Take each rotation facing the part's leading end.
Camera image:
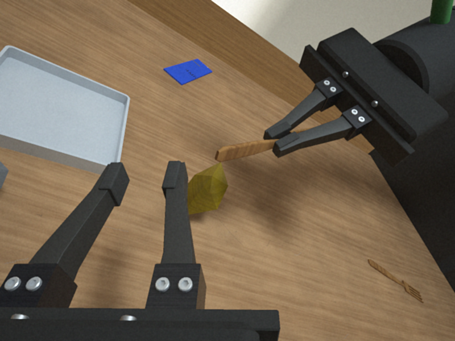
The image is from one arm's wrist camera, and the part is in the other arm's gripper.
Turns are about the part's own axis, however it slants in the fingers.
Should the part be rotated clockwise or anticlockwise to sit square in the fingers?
clockwise
